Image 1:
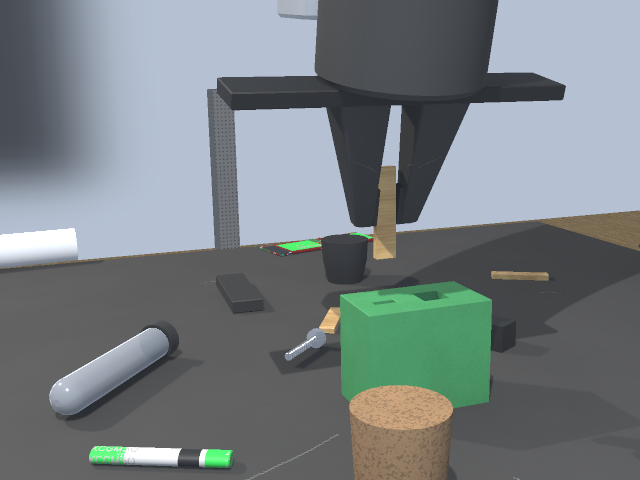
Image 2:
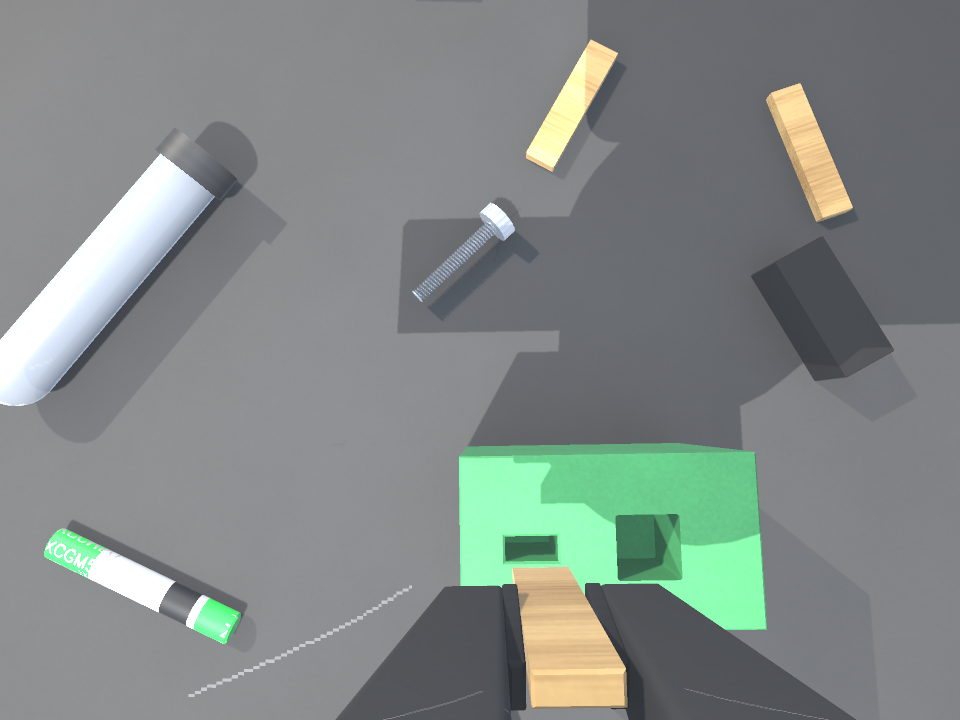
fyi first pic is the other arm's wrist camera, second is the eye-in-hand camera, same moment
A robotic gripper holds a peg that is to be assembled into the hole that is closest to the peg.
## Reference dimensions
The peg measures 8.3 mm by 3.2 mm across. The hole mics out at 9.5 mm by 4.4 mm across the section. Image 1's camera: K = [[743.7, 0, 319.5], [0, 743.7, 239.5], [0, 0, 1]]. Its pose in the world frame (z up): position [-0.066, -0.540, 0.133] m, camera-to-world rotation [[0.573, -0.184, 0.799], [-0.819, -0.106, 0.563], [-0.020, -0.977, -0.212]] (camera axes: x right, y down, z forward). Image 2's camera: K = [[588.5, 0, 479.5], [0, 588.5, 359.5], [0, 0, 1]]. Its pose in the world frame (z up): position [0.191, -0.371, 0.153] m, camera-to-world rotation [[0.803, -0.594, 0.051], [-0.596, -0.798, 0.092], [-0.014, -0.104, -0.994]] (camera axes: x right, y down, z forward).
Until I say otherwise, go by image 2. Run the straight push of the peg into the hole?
Yes. It's lined up and straight, so push it straight in.
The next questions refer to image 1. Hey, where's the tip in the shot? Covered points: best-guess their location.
(384, 258)
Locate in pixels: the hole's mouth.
(384, 301)
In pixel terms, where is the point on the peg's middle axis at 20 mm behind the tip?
(384, 208)
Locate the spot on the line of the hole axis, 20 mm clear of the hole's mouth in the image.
(384, 253)
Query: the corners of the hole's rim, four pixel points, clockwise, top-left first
(371, 301), (392, 298), (397, 301), (375, 304)
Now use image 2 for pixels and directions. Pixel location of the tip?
(540, 578)
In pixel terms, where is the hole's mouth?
(531, 549)
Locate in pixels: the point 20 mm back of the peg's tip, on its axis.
(556, 624)
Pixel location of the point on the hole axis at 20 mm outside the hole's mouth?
(541, 578)
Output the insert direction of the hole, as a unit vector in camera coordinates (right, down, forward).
[0.01, 0.10, 0.99]
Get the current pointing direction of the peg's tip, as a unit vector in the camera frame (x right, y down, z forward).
[0.01, 0.10, 0.99]
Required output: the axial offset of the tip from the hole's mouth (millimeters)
18.1
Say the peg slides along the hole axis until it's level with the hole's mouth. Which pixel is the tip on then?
(531, 551)
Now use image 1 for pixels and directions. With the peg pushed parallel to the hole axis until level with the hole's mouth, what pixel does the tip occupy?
(384, 301)
